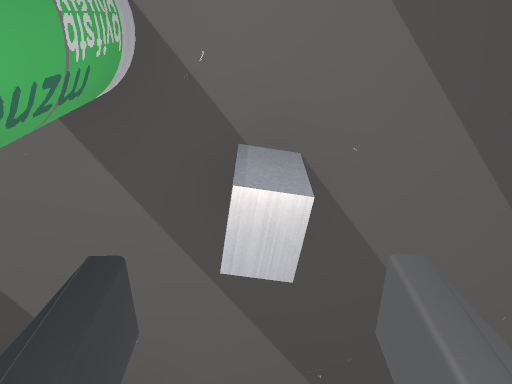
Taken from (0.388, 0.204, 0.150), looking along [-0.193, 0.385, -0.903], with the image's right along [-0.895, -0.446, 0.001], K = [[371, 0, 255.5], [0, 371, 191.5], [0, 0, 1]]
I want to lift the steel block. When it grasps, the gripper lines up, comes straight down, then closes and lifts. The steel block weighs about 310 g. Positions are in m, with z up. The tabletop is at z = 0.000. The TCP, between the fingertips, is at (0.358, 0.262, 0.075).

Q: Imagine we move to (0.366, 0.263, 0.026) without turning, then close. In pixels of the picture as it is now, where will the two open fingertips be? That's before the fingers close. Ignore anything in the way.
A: (150, 201) and (321, 200)

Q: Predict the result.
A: It's held firmly, and lifts cleanly.

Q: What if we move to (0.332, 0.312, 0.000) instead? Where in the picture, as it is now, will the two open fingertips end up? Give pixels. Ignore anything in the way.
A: (196, 281) and (322, 280)

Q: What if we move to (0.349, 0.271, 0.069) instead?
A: (161, 315) and (384, 314)

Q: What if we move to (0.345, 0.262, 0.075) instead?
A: (183, 315) and (424, 314)

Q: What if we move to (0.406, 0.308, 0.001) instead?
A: (50, 220) and (188, 219)

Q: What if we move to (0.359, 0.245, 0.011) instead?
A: (194, 155) and (355, 155)
